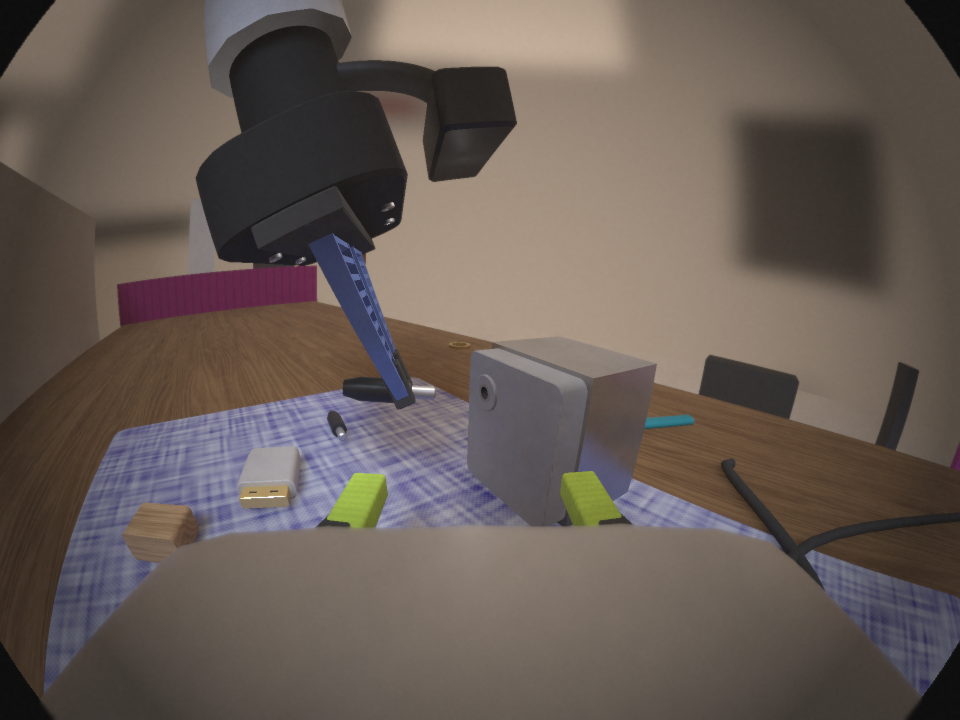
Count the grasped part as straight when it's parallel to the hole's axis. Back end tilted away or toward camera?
away

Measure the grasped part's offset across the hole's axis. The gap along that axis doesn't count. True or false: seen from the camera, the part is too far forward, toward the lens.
True

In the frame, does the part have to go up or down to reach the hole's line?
It has to go down in the frame.

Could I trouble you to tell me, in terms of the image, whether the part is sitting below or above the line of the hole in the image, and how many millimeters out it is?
Above, 3.5 mm

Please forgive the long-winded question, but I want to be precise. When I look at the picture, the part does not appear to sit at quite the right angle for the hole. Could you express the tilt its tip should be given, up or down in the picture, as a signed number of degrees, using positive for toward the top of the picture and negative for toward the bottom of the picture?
+12°

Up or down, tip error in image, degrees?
Down 12°

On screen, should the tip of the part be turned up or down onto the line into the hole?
up
